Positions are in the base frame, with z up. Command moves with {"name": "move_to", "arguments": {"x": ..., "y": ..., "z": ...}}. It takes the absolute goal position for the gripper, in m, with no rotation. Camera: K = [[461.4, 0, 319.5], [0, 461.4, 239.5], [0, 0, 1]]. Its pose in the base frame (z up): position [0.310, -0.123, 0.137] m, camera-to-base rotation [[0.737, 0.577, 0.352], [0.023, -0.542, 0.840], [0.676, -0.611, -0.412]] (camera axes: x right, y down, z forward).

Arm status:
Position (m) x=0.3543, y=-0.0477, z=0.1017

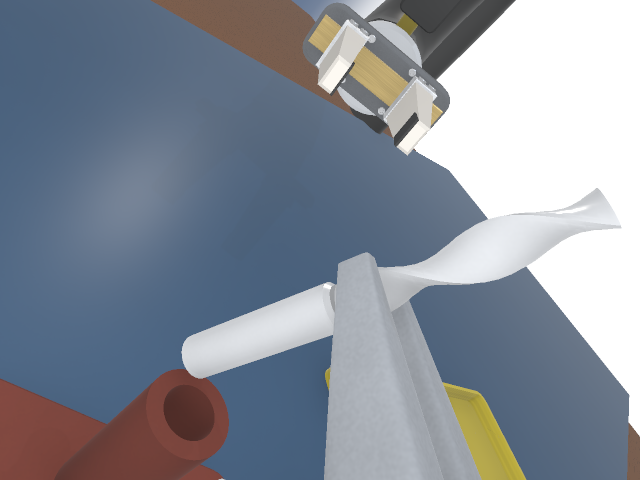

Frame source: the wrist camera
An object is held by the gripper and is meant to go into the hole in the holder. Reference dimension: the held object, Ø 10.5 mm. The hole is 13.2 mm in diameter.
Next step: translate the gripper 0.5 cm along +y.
{"name": "move_to", "arguments": {"x": 0.3543, "y": -0.0427, "z": 0.1017}}
